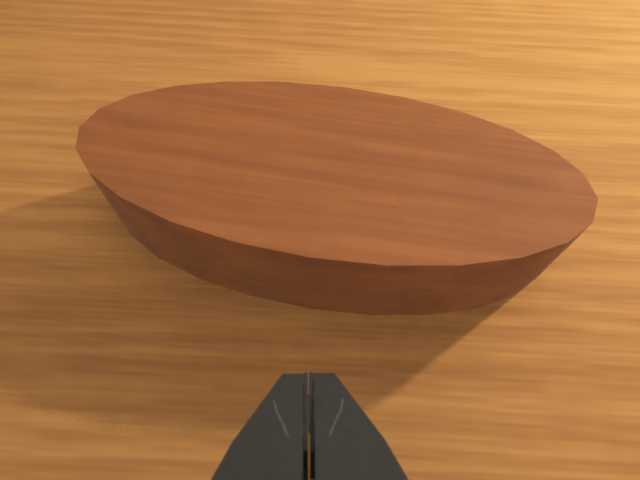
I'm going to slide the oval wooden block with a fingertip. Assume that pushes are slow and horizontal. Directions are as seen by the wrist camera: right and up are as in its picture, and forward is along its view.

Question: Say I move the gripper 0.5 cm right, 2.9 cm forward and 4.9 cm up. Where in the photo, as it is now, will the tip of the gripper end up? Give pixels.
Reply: (326, 211)

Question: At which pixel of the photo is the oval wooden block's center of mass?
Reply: (326, 196)

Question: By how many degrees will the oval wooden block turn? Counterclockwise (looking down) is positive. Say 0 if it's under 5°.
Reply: 0

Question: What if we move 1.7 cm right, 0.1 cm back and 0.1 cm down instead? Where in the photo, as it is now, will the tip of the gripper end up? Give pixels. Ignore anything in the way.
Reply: (373, 388)
